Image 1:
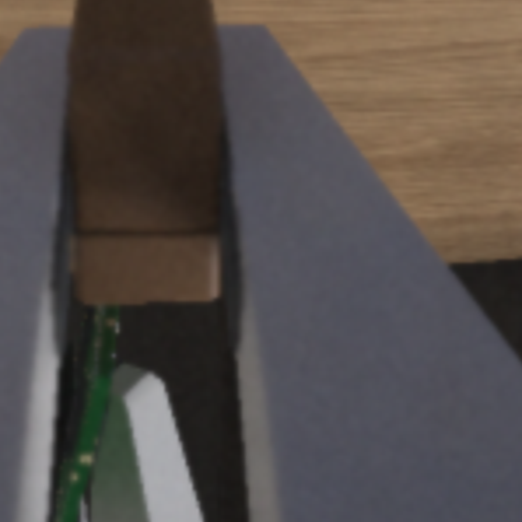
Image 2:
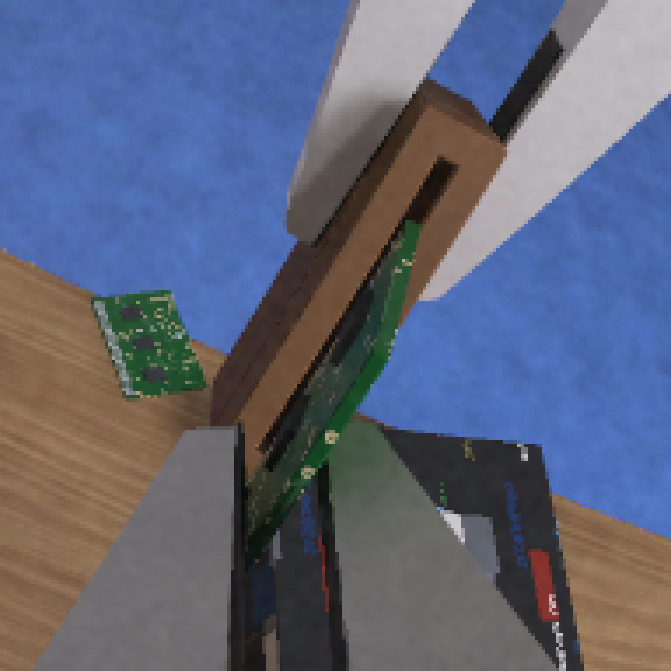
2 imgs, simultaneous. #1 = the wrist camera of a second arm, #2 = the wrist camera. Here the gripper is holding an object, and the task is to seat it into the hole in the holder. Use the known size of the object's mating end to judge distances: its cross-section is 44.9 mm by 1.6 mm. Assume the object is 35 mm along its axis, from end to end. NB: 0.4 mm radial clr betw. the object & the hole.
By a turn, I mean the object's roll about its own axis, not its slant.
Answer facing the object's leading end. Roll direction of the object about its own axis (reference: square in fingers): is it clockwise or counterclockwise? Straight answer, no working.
counterclockwise

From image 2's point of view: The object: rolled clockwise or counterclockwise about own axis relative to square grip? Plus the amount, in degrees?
clockwise, 30°
